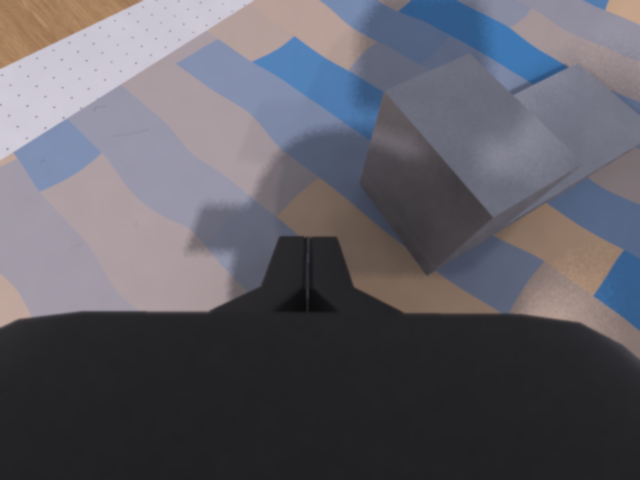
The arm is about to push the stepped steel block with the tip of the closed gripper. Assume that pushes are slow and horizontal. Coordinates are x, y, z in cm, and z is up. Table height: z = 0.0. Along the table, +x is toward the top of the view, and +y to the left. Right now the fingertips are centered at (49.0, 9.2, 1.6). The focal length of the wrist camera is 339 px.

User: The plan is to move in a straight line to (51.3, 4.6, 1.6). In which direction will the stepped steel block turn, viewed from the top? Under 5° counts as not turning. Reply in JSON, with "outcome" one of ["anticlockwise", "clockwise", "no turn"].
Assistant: {"outcome": "no turn"}

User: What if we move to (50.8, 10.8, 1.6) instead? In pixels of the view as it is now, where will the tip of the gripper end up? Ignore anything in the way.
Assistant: (260, 209)

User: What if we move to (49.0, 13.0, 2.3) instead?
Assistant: (177, 249)
